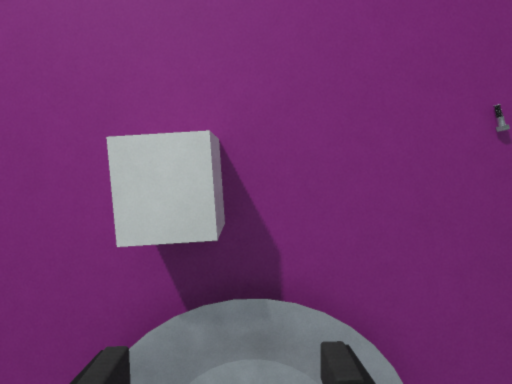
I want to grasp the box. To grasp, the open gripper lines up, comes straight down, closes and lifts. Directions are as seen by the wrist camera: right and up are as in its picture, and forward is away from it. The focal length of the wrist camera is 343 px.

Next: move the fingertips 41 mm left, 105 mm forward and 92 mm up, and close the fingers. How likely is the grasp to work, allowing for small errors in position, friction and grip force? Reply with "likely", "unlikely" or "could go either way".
could go either way

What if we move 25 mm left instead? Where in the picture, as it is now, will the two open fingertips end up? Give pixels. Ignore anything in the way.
[60, 365] and [251, 360]

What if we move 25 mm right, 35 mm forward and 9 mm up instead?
[211, 308] and [359, 305]

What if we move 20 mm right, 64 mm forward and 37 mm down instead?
[208, 373] and [334, 370]

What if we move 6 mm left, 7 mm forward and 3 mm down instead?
[119, 364] and [300, 360]

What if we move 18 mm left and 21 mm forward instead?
[106, 339] and [268, 336]

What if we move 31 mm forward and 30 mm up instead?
[155, 264] and [307, 262]
